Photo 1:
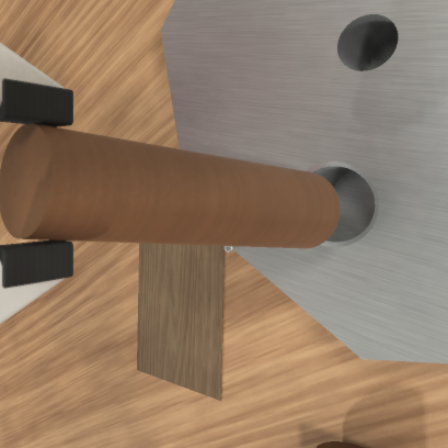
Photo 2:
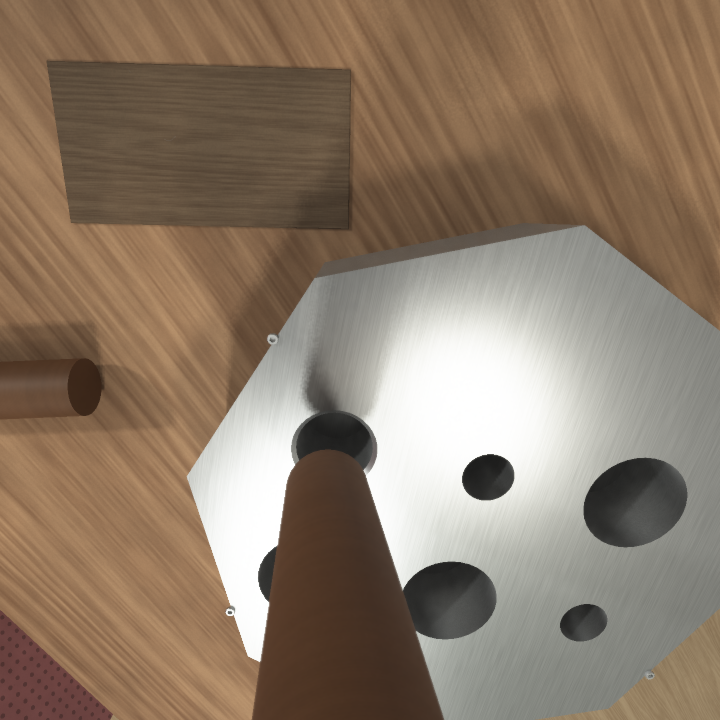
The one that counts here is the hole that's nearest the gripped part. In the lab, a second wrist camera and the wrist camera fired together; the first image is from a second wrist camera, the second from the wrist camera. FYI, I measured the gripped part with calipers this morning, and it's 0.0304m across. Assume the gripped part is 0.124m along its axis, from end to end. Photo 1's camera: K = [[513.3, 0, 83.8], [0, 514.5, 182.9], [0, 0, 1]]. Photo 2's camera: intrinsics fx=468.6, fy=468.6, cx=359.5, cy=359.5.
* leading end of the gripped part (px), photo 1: (303, 209)
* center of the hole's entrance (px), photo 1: (331, 204)
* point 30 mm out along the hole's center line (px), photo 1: (302, 206)
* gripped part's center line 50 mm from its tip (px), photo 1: (216, 200)
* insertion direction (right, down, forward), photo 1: [0.72, 0.00, 0.70]
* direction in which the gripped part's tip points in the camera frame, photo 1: [0.83, 0.09, 0.55]
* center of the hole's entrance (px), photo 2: (334, 450)
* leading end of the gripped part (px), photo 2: (327, 489)
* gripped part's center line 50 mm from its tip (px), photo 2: (333, 562)
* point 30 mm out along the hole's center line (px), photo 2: (331, 488)
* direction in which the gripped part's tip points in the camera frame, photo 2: [-0.10, -0.11, 0.99]
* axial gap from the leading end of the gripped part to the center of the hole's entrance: 30.2 mm
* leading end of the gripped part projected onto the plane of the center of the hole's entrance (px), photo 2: (330, 450)
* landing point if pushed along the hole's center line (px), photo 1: (331, 207)

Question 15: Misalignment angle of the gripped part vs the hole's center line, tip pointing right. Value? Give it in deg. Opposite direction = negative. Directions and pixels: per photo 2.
-4

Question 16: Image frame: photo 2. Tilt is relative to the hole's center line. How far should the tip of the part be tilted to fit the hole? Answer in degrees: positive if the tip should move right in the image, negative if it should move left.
+4°

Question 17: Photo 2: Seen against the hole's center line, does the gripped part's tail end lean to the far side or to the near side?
near side

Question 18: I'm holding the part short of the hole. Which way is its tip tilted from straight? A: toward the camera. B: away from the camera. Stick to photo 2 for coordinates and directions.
B
